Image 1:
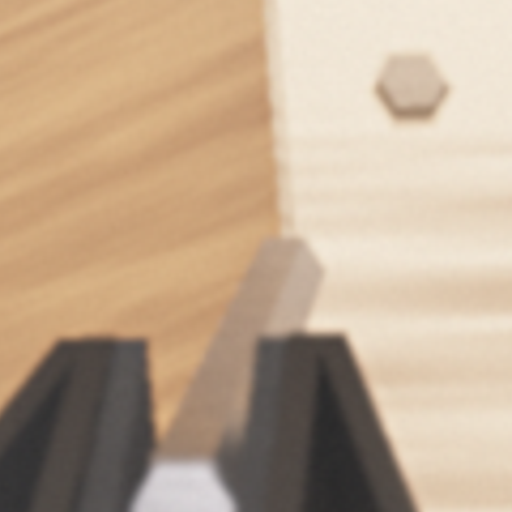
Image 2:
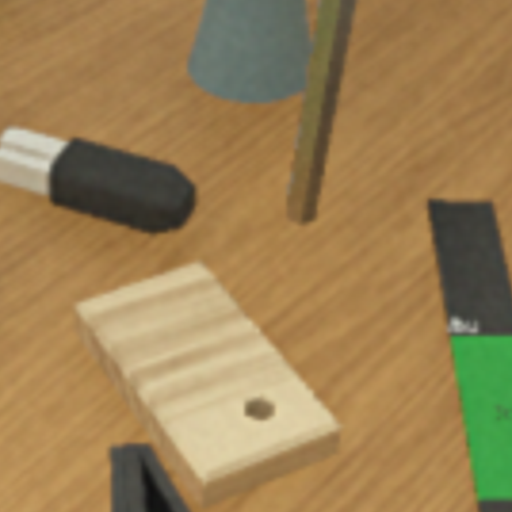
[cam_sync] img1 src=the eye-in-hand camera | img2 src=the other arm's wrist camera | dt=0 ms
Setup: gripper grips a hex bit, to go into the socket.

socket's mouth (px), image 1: (410, 89)
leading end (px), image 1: (286, 270)
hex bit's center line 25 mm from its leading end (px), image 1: (257, 338)
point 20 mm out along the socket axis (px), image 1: (397, 143)
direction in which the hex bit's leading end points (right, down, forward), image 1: [-0.03, -0.25, 0.97]
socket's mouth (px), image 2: (260, 407)
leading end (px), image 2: (300, 215)
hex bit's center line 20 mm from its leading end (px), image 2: (317, 118)
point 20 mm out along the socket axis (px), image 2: (268, 329)
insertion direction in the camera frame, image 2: [0.00, 0.62, 0.78]
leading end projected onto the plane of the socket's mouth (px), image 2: (279, 380)
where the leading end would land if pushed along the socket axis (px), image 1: (328, 146)

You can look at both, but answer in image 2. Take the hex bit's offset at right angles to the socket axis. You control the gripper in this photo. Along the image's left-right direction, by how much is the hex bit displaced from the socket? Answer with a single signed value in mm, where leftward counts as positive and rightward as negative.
-3.2 mm

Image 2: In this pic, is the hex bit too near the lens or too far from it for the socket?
Too far

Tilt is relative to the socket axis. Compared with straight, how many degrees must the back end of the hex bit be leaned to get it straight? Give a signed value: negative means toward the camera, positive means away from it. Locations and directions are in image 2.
+5°

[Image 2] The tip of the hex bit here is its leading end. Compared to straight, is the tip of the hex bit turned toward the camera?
No

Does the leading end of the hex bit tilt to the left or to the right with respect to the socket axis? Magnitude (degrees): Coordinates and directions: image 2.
2° left

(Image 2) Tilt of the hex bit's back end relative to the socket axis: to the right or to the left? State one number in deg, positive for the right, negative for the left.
+2

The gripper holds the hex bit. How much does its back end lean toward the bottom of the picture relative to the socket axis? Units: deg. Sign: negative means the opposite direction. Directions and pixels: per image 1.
-6
